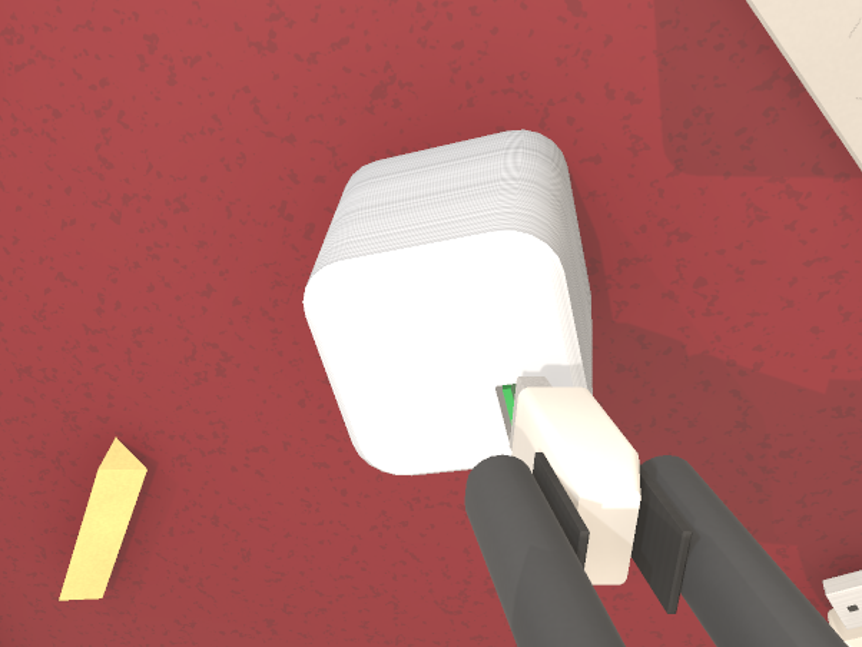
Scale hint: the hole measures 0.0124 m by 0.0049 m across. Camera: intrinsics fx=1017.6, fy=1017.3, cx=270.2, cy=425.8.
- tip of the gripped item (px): (527, 412)
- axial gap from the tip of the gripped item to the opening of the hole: 4.8 mm
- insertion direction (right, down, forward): [0.23, -0.62, 0.75]

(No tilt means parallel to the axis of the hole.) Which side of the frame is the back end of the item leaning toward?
Right
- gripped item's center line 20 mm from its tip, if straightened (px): (521, 498)
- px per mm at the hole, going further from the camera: 4.9

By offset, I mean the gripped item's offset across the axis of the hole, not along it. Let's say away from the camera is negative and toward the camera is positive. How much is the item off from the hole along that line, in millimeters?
+4.4 mm

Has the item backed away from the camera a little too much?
No
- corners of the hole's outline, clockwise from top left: (494, 386), (525, 382), (540, 442), (510, 445)

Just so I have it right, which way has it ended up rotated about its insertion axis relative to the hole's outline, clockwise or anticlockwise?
Clockwise

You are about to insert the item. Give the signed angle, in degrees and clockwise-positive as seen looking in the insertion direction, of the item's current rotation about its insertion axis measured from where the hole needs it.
+18°

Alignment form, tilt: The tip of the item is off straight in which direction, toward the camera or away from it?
The tip is off straight by 15° away from the camera.

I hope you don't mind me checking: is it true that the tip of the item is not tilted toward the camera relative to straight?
Yes
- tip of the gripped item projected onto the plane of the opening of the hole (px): (528, 393)
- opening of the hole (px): (517, 414)

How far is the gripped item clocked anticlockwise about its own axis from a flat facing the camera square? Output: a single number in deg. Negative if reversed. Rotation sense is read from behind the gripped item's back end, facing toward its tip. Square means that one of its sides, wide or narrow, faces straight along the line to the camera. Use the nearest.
-34
